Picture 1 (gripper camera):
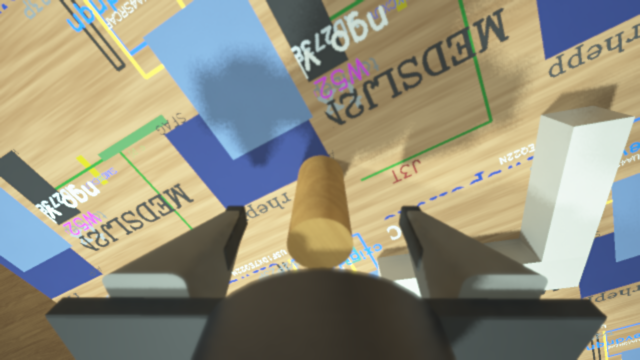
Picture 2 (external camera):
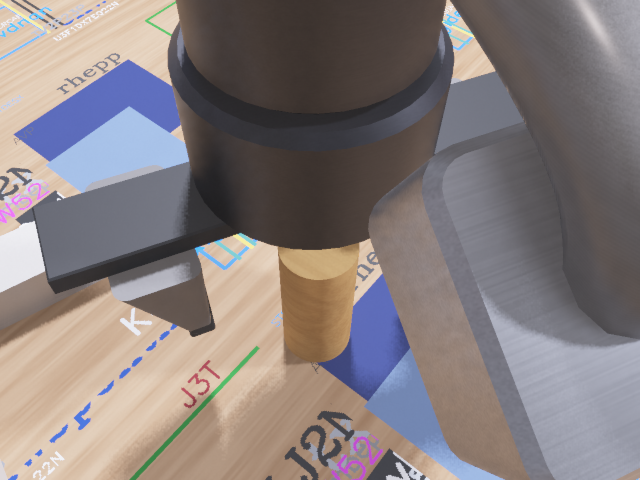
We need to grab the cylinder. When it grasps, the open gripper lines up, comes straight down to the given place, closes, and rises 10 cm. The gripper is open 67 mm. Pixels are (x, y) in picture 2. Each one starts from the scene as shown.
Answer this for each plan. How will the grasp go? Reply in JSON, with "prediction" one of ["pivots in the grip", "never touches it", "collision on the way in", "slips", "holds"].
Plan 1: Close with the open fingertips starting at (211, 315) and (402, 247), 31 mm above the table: {"prediction": "holds"}
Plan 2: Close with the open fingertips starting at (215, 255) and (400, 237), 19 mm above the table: {"prediction": "slips"}
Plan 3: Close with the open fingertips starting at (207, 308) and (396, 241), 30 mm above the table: {"prediction": "holds"}
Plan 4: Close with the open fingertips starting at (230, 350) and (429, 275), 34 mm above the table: {"prediction": "holds"}
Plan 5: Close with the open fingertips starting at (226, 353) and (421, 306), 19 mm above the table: {"prediction": "holds"}
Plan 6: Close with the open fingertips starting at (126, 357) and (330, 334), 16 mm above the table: {"prediction": "collision on the way in"}
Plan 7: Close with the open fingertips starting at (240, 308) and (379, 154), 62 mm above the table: {"prediction": "never touches it"}
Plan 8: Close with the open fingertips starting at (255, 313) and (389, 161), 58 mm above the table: {"prediction": "never touches it"}
